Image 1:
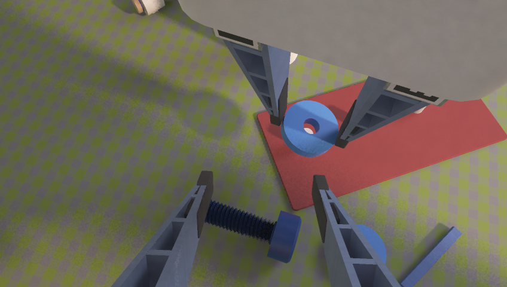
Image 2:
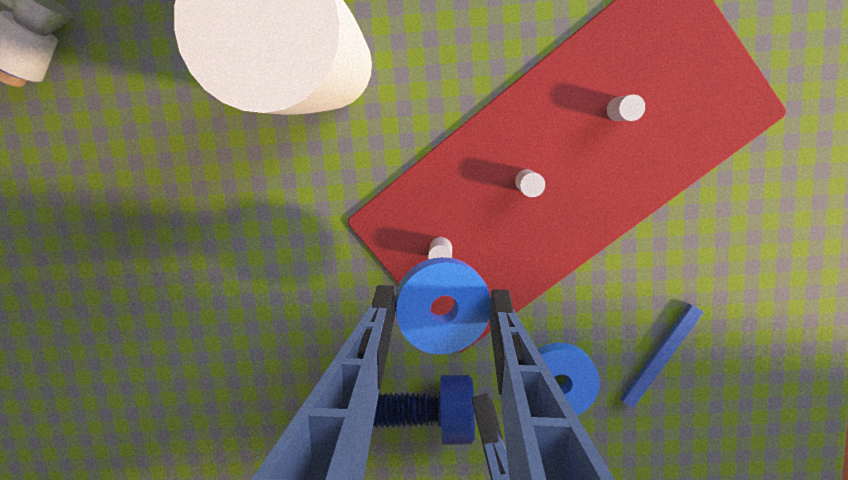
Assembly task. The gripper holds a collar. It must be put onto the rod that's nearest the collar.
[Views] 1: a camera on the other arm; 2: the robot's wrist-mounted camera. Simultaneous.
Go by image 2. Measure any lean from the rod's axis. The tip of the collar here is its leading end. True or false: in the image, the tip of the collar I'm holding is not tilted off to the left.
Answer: False
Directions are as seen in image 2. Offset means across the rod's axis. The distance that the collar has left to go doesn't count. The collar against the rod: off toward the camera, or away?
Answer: away
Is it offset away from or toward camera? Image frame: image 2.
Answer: Away
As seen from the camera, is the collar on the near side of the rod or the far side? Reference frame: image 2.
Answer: far
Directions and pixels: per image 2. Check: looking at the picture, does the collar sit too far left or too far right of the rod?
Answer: Too far right
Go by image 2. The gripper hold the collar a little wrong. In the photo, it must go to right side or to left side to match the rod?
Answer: Left side
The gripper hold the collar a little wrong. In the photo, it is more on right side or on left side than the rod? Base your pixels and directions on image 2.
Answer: Right side
